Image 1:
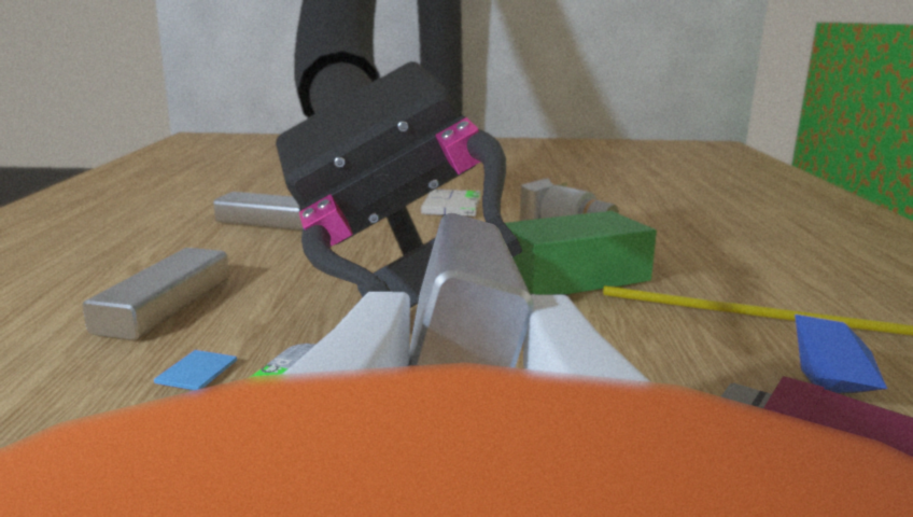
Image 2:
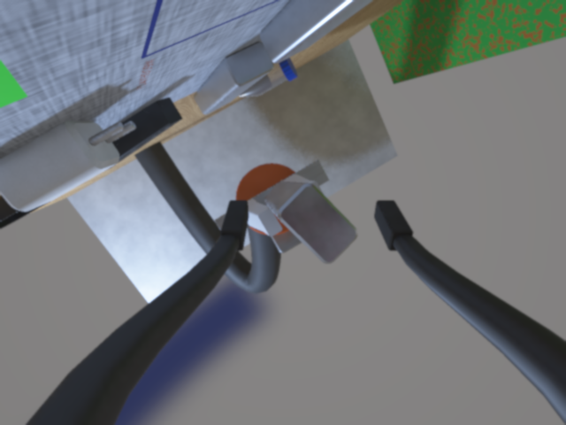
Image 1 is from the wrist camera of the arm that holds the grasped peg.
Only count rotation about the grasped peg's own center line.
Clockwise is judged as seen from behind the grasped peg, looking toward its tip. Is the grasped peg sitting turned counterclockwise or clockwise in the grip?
Clockwise
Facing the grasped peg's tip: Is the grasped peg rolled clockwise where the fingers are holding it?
No
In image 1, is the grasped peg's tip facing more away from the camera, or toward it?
Away
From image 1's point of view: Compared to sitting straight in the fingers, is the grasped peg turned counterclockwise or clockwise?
Clockwise
